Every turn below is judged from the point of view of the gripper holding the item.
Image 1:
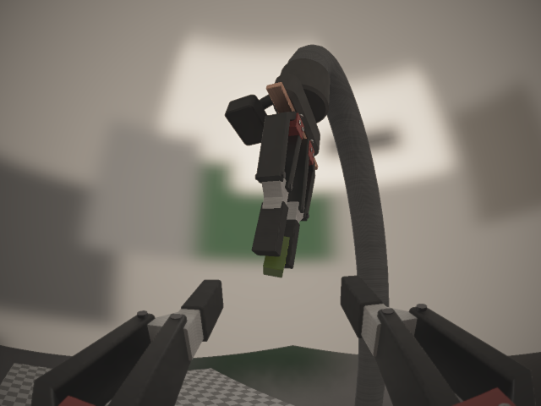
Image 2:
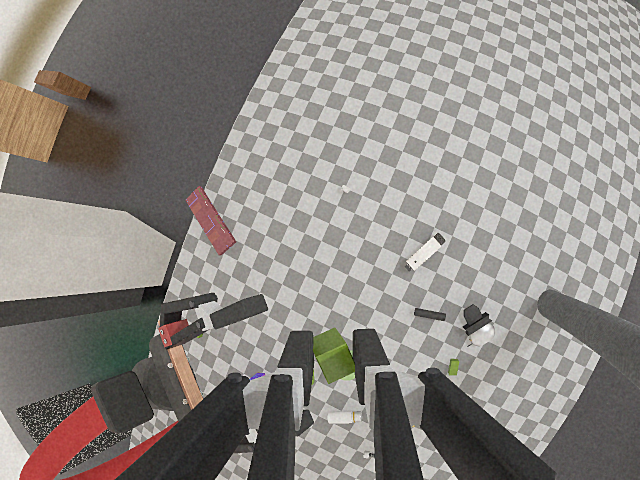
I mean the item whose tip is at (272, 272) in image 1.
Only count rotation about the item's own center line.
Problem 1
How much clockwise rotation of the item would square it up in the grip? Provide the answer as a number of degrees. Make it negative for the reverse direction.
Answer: 21.7
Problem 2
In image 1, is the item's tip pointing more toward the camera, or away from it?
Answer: Toward
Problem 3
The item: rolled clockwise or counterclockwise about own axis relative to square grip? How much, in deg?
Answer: Counterclockwise, 21.7°
